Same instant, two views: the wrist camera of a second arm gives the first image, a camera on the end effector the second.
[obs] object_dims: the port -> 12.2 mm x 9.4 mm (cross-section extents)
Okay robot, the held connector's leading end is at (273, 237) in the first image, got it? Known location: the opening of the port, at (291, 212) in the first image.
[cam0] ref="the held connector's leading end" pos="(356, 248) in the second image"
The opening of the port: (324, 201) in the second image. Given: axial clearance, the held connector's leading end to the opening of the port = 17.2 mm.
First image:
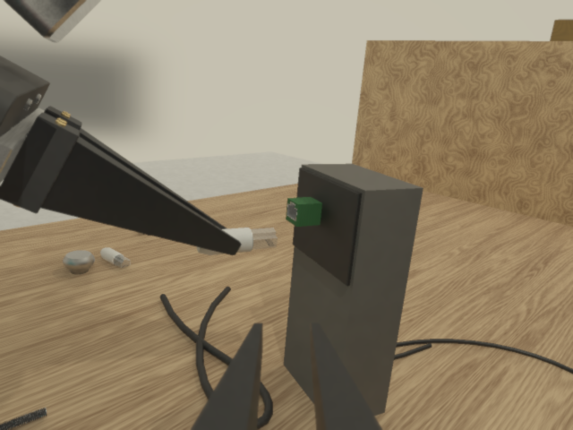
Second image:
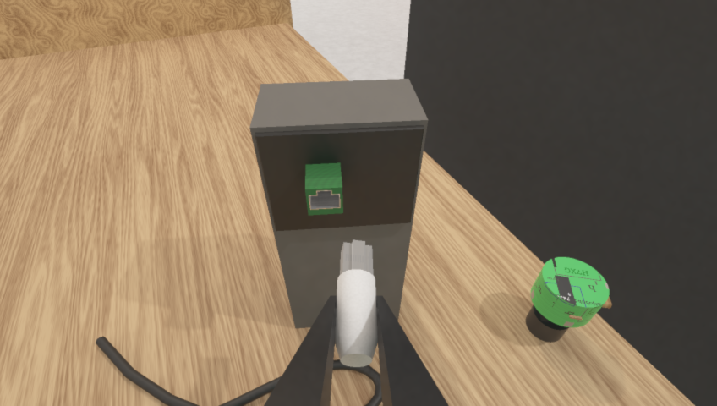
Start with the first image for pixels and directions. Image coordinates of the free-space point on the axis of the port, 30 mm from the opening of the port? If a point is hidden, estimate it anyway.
(247, 215)
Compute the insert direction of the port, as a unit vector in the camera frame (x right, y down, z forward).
[0.89, -0.06, 0.45]
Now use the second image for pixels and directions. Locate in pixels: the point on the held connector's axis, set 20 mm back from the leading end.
(356, 291)
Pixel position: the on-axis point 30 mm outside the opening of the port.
(326, 257)
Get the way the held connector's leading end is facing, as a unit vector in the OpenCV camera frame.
[0.00, -0.69, 0.72]
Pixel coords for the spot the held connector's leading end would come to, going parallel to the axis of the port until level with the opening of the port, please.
(353, 219)
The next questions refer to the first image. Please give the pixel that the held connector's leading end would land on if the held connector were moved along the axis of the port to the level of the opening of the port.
(299, 235)
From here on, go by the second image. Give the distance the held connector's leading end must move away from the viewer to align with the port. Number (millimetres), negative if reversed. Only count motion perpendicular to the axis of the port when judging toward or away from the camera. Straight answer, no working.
-12
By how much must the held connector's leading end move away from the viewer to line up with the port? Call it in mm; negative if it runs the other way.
-12
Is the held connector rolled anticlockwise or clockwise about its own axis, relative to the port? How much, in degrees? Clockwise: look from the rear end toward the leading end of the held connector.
Clockwise, 12°
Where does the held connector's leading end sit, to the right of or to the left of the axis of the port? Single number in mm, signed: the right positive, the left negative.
11
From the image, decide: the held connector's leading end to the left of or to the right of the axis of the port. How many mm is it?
Right, 11 mm
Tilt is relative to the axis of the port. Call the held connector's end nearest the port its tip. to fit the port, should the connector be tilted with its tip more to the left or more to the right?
left
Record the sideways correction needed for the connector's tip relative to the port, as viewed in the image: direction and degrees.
Left, 5°
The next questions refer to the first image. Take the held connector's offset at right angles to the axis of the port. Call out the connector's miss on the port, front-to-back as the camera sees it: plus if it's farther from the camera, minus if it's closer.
-7 mm
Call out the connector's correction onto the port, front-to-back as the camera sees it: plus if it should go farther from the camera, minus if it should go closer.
+7 mm
